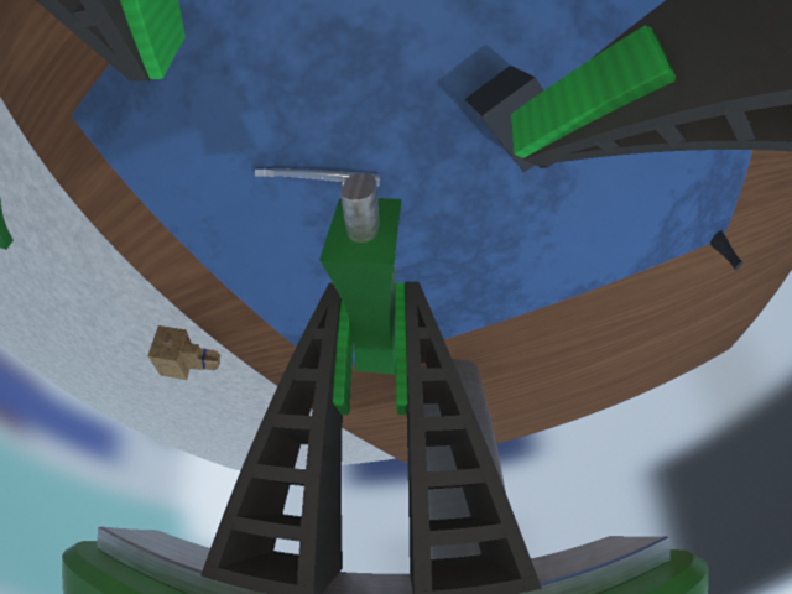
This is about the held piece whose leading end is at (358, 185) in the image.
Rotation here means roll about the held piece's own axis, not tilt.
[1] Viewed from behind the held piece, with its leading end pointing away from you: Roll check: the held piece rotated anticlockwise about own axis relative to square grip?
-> Yes
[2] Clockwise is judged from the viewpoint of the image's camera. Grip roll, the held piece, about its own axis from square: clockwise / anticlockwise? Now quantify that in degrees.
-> Clockwise, 5 degrees
